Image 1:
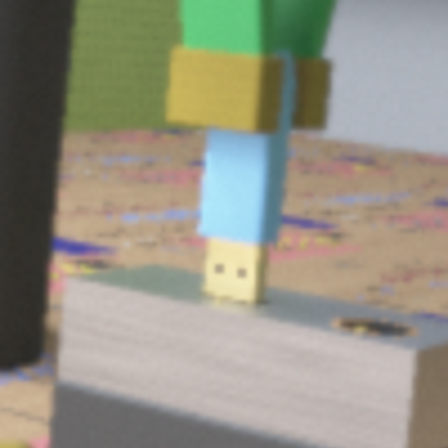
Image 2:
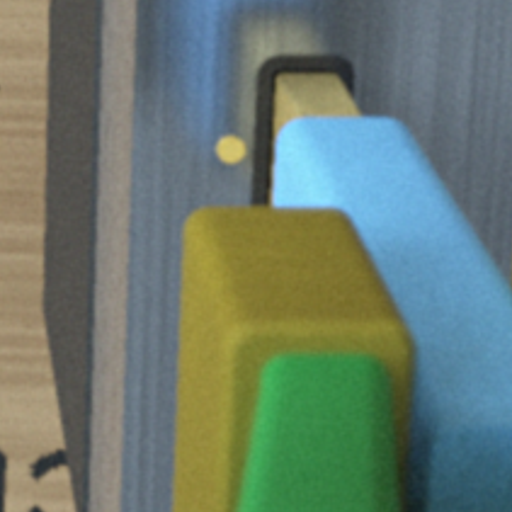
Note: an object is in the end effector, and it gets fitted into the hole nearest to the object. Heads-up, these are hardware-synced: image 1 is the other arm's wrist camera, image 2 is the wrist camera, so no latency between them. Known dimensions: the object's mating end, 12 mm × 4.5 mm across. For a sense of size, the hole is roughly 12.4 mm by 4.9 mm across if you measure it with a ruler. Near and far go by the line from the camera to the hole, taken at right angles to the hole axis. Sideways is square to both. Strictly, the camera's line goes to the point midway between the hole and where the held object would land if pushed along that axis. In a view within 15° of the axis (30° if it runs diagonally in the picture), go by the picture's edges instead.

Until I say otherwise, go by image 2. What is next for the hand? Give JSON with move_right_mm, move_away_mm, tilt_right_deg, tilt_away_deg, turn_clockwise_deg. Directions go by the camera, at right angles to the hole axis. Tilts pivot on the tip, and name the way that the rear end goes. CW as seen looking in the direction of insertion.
{"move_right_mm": -0.1, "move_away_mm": 0.0, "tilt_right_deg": 0, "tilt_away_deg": 0, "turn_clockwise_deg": 0}

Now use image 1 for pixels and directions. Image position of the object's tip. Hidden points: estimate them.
(234, 297)

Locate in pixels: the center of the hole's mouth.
(234, 298)

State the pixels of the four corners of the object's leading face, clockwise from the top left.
(203, 293), (215, 291), (265, 301), (253, 303)

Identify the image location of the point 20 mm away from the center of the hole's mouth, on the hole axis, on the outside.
(243, 200)

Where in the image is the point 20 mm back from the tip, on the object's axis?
(243, 199)

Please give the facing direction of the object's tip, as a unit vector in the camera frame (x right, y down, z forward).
[-0.09, 0.99, 0.09]

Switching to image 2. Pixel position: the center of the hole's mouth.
(301, 148)

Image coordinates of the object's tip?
(302, 148)

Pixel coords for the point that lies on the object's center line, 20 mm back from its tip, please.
(364, 269)

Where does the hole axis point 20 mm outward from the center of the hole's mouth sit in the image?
(362, 269)

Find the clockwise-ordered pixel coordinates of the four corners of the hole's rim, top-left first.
(272, 69), (339, 69), (330, 226), (264, 226)

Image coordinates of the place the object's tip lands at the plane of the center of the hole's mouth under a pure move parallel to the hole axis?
(302, 148)

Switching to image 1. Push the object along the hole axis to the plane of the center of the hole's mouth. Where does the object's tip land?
(234, 298)

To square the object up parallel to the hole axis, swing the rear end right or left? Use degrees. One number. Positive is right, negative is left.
0
